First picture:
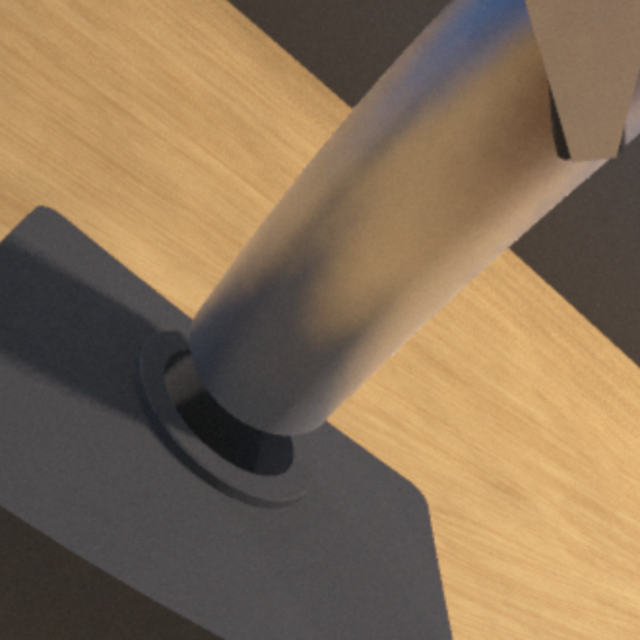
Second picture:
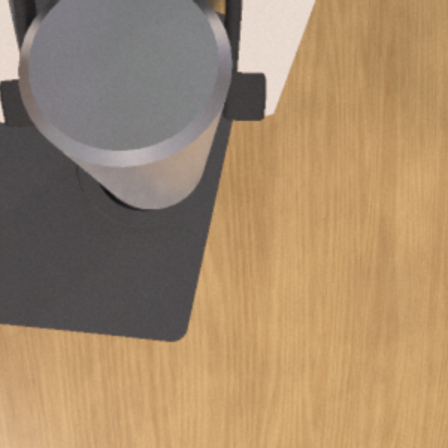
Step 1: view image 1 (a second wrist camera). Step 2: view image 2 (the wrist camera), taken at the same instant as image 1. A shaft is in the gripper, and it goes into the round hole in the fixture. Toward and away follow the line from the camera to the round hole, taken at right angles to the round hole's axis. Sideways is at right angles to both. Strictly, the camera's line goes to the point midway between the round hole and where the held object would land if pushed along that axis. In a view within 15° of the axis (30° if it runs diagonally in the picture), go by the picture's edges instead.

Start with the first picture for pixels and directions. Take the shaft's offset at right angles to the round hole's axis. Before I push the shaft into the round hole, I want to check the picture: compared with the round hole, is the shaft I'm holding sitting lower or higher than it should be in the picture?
higher
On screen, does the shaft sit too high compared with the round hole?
Yes
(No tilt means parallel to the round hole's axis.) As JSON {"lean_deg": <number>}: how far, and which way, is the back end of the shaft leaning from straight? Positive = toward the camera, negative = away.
{"lean_deg": 20}
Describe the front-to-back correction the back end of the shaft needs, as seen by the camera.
Leaning away from the camera
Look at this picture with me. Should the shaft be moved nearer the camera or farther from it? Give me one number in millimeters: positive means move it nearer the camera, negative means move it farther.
-1.0 mm
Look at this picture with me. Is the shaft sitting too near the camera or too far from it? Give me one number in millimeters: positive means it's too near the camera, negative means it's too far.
+1.0 mm
